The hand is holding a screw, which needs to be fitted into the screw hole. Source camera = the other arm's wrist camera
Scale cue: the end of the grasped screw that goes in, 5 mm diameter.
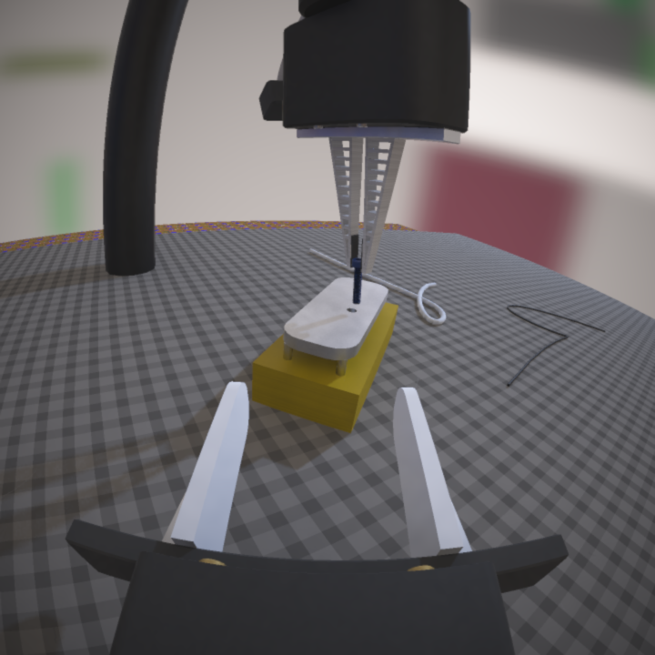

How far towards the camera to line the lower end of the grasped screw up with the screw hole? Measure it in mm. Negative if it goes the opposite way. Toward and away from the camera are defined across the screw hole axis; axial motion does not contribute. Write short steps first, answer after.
Tip at [356, 302], screw hole at [351, 310]
Gap along the axis ≈ 6.3 mm
Pushed straight in, it lands at [354, 312]
Its miss has a component of 1.5 px closer to the camera
Scale that way ≈ 0.63 px/mm
Offset = 1.5 / 0.63 = 2.4 mm
So: -2.4

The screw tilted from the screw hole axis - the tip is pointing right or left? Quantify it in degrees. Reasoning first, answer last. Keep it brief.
Tip at [356, 302]
20 mm back along its center line: [358, 271]
If it were straight, that would be at [361, 271]
The difference has a component of 3.5 px left
At about 1.72 px/mm, that's 3.5 / 1.72 = 2.0 mm
Its back end leans asin(2.0 / 20) = 6° that way, so its tip points right
So: 6° right

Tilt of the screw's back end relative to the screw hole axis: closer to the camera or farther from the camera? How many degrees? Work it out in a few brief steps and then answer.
Tip at [356, 302]
20 mm back along its center line: [358, 271]
If it were straight, that would be at [361, 271]
The difference has a component of 0.6 px closer to the camera
At about 0.48 px/mm, that's 0.6 / 0.48 = 1.2 mm
Its back end leans asin(1.2 / 20) = 3° that way, so its tip points farther from the camera
So: 3° closer
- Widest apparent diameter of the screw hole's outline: 10 px
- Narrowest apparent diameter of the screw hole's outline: 4 px
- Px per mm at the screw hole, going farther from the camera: 0.6
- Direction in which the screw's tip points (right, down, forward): [-0.01, 0.88, 0.47]
